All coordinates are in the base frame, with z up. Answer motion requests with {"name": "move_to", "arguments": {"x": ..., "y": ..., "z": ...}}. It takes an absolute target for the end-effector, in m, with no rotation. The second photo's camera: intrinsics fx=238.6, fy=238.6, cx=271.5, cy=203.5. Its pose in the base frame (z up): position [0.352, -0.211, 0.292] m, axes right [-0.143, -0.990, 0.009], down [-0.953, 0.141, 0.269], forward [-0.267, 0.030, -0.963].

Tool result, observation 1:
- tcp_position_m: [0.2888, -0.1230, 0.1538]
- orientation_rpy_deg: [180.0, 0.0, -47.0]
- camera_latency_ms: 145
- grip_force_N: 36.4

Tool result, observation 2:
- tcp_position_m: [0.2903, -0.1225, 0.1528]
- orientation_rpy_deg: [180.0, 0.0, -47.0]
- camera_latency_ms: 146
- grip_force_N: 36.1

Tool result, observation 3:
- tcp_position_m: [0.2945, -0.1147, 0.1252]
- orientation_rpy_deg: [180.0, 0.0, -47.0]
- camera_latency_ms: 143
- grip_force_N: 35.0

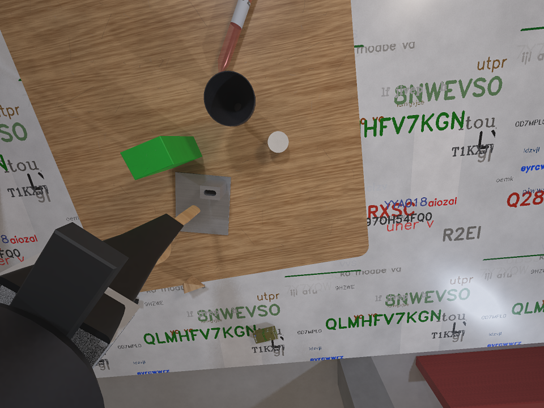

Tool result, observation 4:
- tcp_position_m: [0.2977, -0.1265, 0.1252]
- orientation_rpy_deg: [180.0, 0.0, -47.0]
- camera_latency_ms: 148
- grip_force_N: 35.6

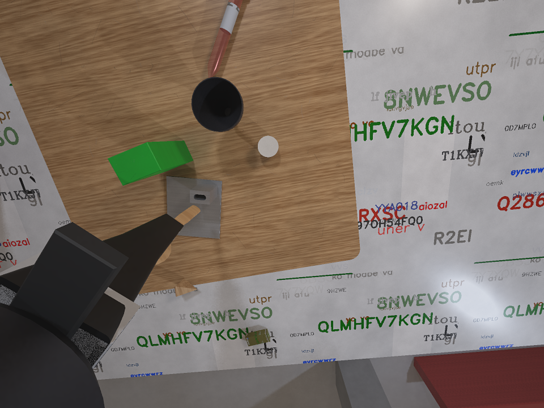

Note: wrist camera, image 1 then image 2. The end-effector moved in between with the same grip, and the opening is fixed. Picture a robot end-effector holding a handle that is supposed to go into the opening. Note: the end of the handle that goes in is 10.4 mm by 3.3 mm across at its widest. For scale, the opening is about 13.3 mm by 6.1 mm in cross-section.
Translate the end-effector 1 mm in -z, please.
{"name": "move_to", "arguments": {"x": 0.2977, "y": -0.1265, "z": 0.1242}}

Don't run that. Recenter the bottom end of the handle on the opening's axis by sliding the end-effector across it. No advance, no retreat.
{"name": "move_to", "arguments": {"x": 0.3062, "y": -0.1284, "z": 0.1252}}
